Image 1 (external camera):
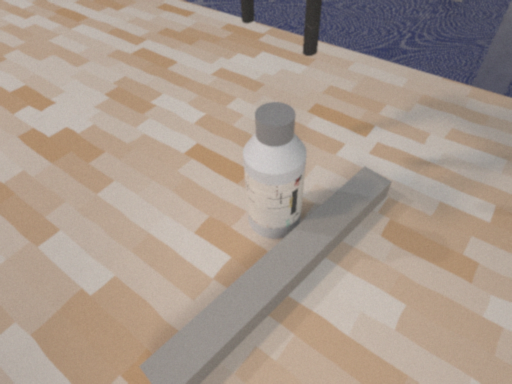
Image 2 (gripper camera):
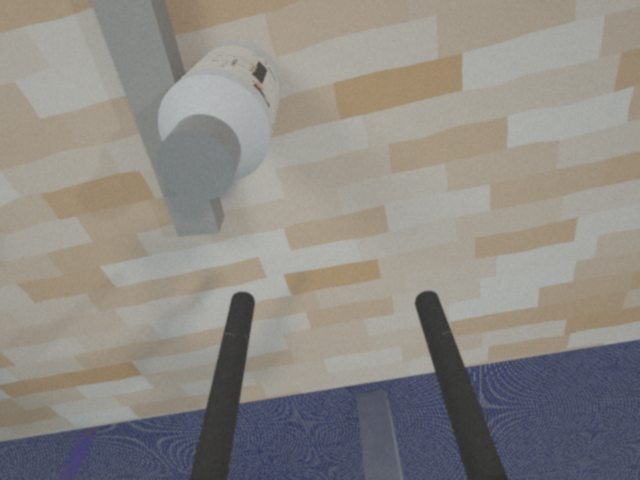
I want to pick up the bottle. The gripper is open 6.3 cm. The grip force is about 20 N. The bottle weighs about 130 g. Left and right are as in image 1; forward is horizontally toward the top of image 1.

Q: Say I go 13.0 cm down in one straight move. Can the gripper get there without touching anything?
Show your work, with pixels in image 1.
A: Path of the gripper's tip: (276, 35) to (275, 159)
Height above the table: 13.9 cm to 0.9 cm
Nothing is in the way.
Answer: Yes.
